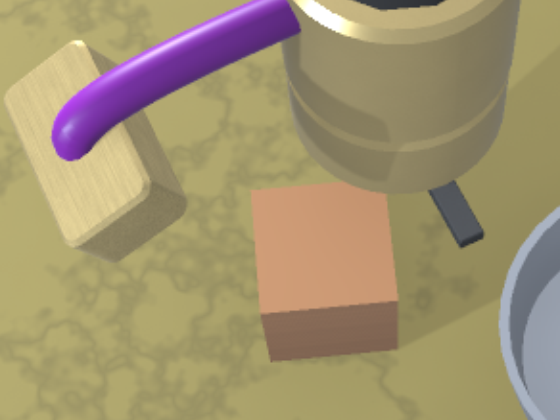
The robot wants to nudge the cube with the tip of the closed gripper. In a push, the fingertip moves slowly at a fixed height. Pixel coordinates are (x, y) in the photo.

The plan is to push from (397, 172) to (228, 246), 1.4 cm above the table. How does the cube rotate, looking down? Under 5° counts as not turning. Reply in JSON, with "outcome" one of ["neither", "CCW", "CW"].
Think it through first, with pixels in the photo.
In the photo, it goes mostly left.
The center of mass is at (326, 271). Projected to the push's height, it's at (327, 282).
The push's line passes above the center of mass.
Pushing left, above the center of mass, turns it counterclockwise.
Answer: {"outcome": "CCW"}
